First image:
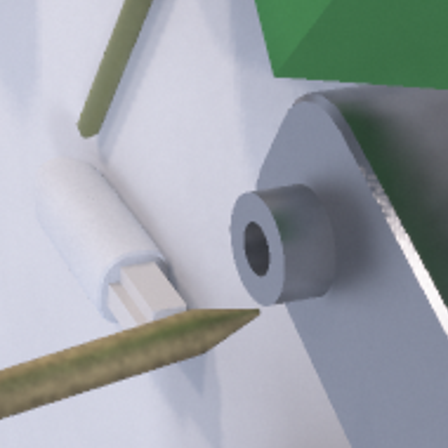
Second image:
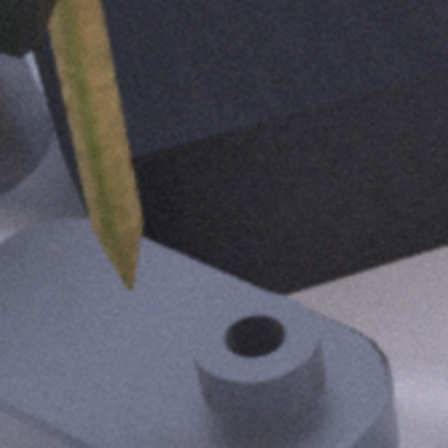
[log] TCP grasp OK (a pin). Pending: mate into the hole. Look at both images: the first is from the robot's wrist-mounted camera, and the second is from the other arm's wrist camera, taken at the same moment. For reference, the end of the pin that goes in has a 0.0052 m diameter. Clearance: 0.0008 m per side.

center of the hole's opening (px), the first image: [256, 249]
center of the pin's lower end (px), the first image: [259, 311]
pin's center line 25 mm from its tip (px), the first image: [53, 377]
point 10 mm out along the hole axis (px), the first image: [180, 262]
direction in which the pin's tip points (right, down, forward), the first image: [0.95, -0.27, 0.18]
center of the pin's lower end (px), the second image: [130, 288]
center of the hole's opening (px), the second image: [255, 336]
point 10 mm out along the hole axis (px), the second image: [241, 266]
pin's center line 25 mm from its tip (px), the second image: [85, 68]
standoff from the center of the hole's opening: 6.1 mm
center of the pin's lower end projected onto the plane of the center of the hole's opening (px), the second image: [141, 330]
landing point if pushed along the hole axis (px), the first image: [307, 302]
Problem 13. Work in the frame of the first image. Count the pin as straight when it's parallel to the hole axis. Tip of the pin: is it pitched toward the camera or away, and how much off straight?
Toward, 5°
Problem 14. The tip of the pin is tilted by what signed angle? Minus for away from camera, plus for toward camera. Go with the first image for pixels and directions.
+5°
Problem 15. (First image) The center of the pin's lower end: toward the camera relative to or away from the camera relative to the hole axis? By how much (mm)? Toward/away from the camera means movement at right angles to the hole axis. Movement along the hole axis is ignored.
toward, 10.3 mm
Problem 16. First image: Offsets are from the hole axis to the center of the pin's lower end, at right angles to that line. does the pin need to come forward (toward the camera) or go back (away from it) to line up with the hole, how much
back, 10.3 mm
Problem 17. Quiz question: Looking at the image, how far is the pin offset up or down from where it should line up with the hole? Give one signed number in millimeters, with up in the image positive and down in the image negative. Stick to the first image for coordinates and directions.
-7.2 mm
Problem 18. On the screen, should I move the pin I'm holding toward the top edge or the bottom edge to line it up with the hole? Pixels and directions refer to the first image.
top
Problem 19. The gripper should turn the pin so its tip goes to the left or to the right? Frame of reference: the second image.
So the tip goes to the right.
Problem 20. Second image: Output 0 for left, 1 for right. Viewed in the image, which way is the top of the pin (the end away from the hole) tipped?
1
